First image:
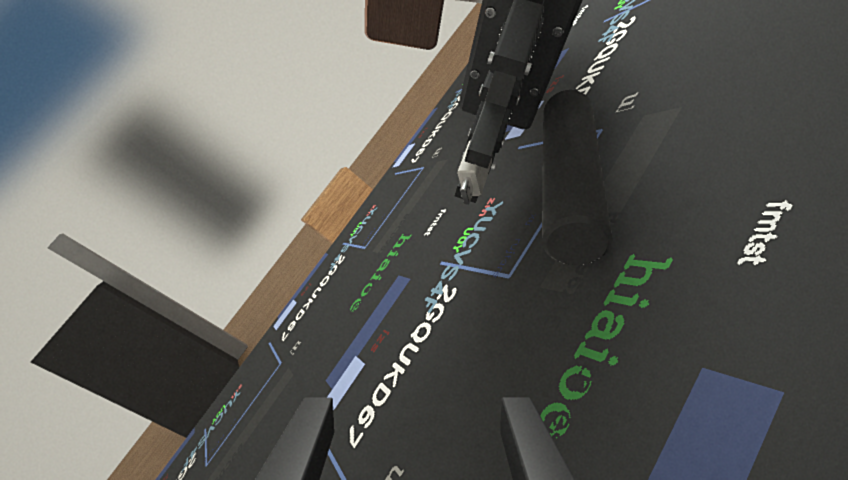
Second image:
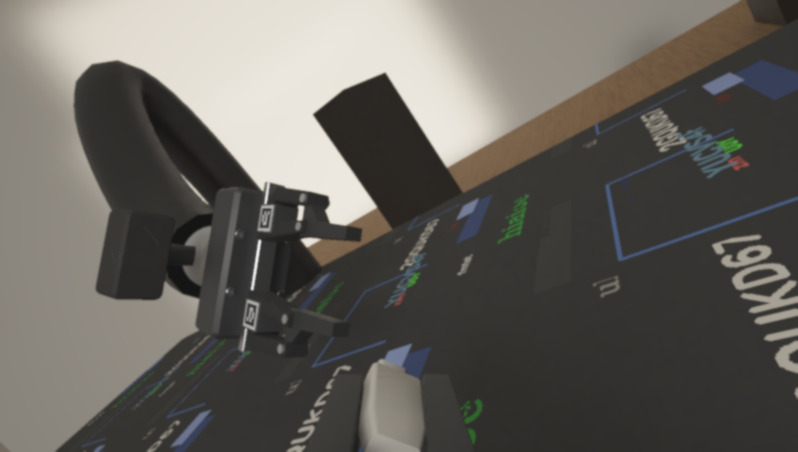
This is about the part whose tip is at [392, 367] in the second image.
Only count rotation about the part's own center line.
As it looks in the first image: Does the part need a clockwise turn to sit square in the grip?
yes
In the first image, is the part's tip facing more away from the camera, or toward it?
toward
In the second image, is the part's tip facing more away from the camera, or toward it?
away
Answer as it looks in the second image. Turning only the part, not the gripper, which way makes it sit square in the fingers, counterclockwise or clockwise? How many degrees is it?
counterclockwise, 24 deg
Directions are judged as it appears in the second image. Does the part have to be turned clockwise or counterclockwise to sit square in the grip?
counterclockwise
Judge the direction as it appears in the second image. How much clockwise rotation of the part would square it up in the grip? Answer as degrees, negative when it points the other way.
-24
